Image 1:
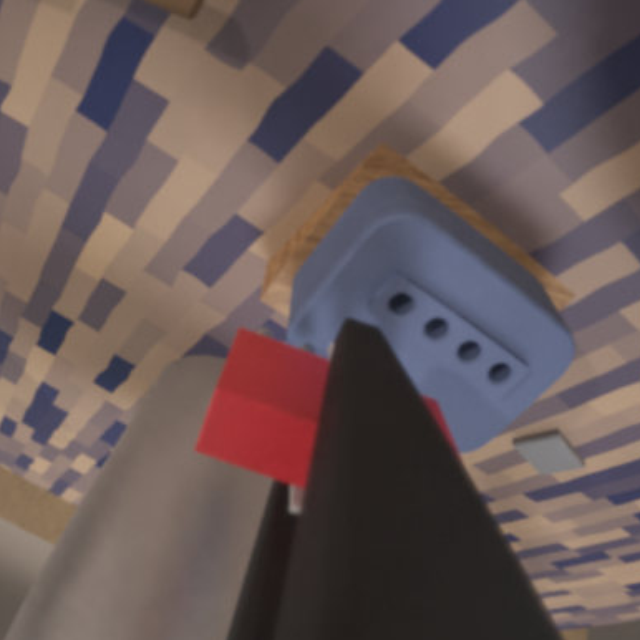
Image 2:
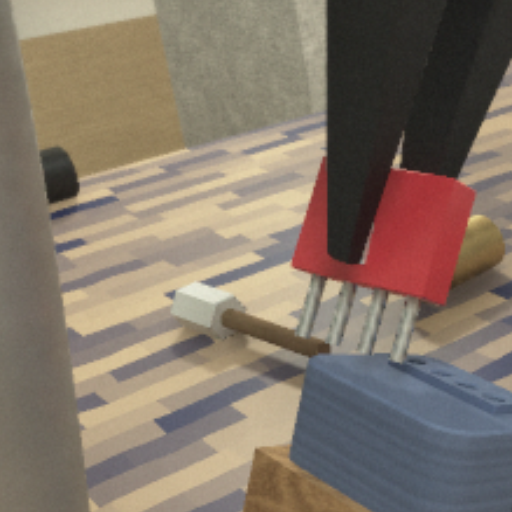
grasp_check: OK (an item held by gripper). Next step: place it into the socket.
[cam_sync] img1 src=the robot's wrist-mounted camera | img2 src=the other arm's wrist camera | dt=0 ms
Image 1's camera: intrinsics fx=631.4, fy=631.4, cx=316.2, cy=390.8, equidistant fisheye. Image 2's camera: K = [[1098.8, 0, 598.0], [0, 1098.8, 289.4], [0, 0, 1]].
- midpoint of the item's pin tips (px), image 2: (348, 349)
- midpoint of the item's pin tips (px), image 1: (328, 359)
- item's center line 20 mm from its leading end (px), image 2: (375, 255)
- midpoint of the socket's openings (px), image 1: (453, 341)
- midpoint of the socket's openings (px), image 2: (454, 378)
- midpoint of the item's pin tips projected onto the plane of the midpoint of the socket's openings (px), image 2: (346, 355)
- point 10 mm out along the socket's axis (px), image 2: (464, 332)
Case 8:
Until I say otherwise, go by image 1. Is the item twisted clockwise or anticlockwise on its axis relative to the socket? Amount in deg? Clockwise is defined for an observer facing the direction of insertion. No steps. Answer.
13.8° anticlockwise
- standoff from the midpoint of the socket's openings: 1.4 mm
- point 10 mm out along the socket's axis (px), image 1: (463, 374)
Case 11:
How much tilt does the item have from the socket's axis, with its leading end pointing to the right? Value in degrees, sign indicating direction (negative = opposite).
-3.6
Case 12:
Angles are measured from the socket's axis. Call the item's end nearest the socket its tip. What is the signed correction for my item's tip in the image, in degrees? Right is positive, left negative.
3.6°
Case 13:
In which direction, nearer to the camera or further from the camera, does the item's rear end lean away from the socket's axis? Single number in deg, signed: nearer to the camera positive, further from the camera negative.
13.8
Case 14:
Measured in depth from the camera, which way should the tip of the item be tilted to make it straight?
Toward the camera
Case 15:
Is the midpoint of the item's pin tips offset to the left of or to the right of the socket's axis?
left
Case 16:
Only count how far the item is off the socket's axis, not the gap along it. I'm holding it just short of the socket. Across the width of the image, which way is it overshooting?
To the left.
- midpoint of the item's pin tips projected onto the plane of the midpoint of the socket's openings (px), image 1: (328, 355)
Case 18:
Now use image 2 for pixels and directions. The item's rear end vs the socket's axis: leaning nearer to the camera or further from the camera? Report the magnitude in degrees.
13.7° further
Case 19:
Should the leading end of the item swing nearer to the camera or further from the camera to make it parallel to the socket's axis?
further
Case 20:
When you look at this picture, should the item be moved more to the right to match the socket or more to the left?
right
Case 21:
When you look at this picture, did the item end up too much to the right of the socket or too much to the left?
left
